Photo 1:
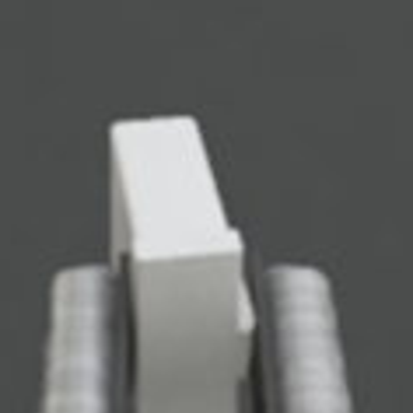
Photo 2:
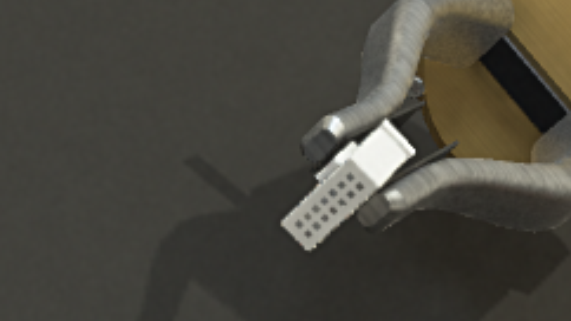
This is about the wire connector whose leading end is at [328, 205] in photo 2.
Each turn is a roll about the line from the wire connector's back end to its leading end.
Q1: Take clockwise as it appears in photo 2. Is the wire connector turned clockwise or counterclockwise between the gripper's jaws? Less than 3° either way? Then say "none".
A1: none
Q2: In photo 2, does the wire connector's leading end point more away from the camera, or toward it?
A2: Toward
